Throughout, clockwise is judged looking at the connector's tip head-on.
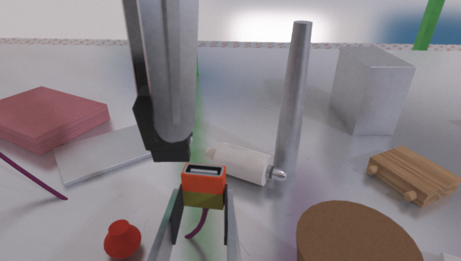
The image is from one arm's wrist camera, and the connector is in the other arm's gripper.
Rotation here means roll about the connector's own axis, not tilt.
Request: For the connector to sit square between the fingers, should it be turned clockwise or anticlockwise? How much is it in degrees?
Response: 33° clockwise

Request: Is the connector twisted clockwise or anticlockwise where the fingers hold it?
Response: anticlockwise
